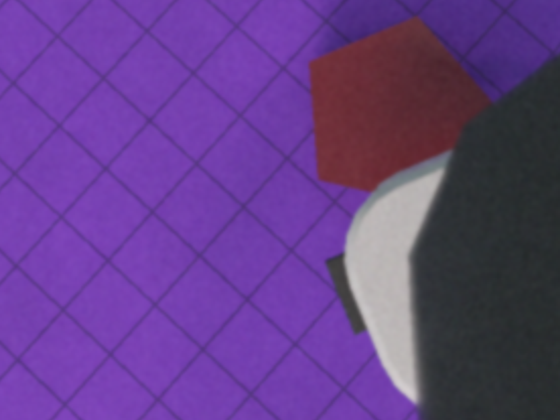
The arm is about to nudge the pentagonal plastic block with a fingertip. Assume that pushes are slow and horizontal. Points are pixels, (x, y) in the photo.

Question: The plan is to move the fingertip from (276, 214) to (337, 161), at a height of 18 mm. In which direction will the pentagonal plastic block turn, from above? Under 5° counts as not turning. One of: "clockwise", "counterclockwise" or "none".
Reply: none
